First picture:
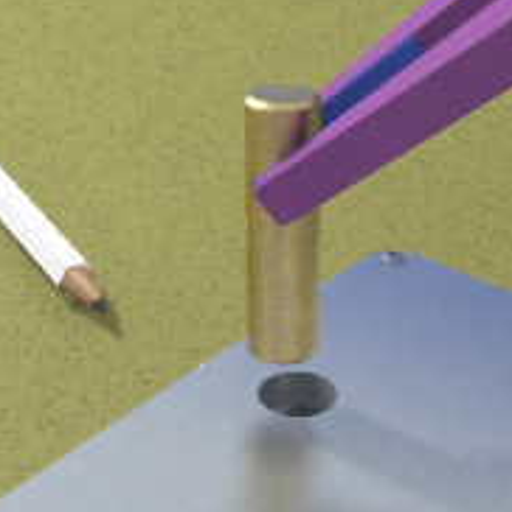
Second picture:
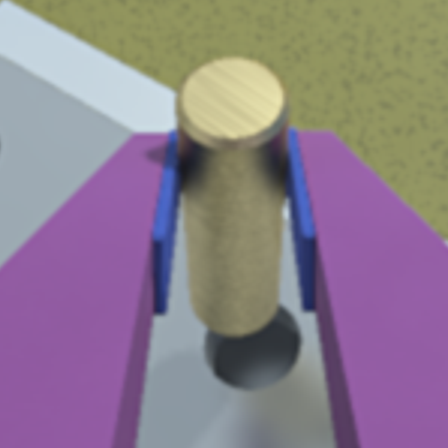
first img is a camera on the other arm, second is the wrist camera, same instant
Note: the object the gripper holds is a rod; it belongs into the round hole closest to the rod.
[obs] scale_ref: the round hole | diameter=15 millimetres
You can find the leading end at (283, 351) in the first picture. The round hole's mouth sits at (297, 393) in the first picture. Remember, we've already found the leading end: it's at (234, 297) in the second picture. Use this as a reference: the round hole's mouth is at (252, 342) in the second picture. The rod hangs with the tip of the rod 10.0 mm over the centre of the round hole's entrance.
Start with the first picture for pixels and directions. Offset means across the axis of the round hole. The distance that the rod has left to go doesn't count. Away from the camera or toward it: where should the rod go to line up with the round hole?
Away from it

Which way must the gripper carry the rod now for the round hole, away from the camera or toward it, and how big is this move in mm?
Away from the camera, 1 mm.
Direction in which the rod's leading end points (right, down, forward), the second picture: [-0.02, 0.59, 0.81]

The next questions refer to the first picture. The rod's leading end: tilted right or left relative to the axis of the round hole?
Right

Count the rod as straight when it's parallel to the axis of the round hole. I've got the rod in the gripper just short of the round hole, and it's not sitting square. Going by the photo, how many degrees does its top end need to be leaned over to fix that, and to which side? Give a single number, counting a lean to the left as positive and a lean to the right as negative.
-2°
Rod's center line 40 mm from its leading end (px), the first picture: (282, 137)
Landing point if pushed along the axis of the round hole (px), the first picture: (281, 396)
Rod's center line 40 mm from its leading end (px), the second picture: (232, 136)
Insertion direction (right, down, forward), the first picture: [-0.03, 0.76, 0.65]
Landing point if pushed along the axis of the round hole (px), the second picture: (244, 325)

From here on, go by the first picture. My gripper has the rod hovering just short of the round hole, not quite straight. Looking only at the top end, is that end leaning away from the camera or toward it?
Away from the camera.

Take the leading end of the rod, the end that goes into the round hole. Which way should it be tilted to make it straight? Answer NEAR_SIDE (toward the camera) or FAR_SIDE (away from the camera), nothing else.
FAR_SIDE
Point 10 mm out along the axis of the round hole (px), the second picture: (242, 315)
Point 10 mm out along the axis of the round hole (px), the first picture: (299, 348)

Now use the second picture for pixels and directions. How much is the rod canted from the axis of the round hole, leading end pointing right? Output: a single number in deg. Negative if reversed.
-9
